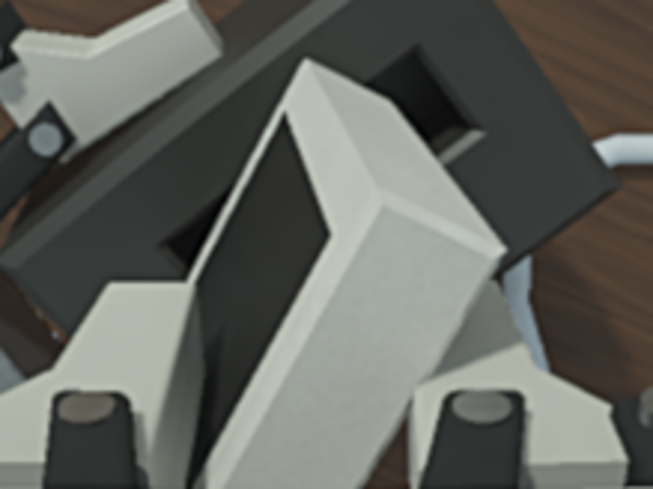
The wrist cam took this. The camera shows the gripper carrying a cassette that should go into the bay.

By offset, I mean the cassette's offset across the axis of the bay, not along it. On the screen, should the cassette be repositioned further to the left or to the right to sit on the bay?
It should be repositioned further to the right.

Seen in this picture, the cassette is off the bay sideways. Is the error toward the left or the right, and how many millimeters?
Toward the left, 6.8 mm

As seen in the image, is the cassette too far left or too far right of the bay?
Too far left

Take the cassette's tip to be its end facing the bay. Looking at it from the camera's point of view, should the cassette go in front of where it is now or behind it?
front

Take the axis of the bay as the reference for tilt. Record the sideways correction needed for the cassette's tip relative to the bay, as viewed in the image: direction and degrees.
Right, 2°

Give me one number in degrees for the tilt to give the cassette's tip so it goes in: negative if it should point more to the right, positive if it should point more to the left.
-2°

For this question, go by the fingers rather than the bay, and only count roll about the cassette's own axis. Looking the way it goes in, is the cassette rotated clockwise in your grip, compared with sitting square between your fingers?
Yes

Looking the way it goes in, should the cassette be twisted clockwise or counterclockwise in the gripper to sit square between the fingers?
It should be twisted counterclockwise in the gripper.

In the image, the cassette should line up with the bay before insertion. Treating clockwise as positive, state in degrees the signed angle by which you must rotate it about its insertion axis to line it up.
+24°

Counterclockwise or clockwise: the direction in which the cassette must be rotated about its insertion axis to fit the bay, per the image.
clockwise

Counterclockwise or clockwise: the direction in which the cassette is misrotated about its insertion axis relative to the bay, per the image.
counterclockwise
